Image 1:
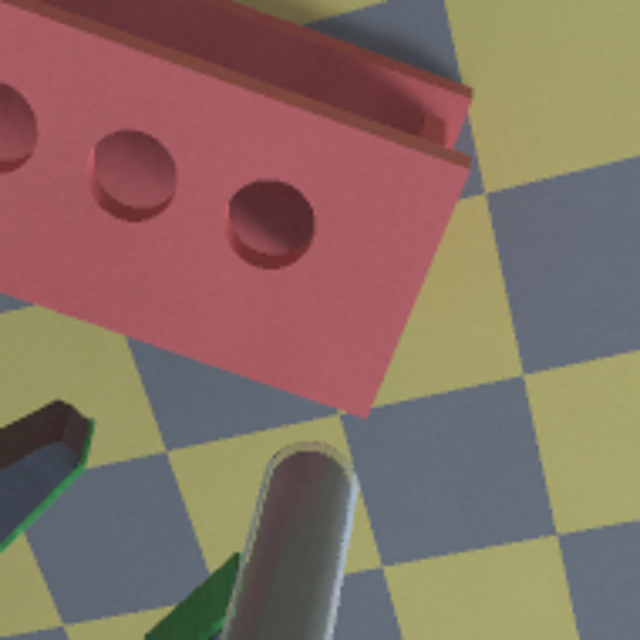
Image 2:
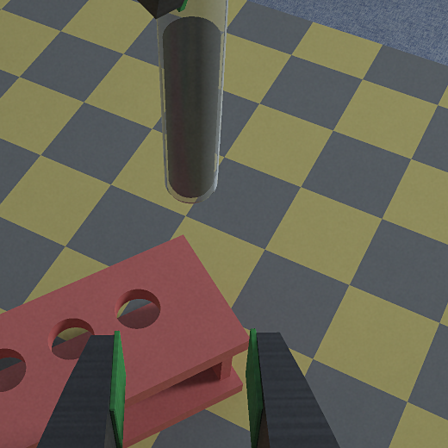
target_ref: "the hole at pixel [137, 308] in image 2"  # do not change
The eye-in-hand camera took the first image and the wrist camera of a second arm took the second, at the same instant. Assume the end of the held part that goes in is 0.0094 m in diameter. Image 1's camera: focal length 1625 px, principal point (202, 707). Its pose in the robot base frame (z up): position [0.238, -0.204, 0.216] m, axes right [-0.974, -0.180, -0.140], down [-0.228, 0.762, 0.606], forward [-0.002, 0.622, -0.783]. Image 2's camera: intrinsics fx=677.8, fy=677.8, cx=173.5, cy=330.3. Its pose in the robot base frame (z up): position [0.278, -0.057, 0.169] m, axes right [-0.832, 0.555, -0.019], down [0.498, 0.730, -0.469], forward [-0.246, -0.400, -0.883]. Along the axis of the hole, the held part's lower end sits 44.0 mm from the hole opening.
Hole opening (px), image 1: (269, 225)
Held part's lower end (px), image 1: (311, 478)
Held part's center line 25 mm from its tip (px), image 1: (279, 625)
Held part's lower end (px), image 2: (191, 184)
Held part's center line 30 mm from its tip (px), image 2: (191, 48)
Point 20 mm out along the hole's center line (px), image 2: (131, 261)
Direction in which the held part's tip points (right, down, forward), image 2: [0.02, 0.44, 0.90]
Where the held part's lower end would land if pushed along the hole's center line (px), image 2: (190, 306)
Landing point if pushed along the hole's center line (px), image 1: (343, 297)
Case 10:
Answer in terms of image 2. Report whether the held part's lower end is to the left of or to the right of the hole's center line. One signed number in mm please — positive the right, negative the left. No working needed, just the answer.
12.5
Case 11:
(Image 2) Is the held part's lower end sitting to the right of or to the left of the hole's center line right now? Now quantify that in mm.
Right, 12.5 mm
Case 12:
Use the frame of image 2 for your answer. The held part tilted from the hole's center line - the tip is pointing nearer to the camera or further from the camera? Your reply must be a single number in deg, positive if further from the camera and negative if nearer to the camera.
2
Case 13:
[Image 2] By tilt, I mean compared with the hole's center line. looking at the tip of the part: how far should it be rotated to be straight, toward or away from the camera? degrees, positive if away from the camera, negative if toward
-2°
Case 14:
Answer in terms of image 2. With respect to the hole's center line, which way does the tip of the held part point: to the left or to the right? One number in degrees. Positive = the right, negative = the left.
0
